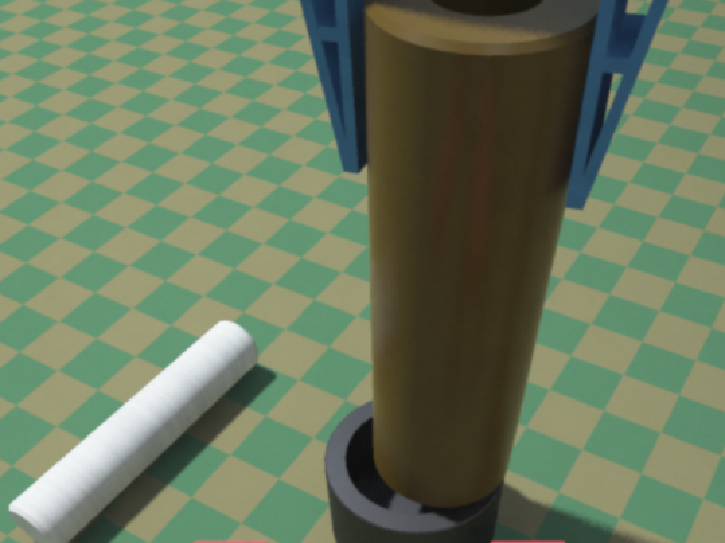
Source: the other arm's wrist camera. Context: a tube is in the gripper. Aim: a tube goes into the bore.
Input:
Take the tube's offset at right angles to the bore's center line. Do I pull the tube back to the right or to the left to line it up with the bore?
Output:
left

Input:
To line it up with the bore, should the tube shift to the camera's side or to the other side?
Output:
the camera's side

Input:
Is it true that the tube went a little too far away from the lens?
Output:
Yes
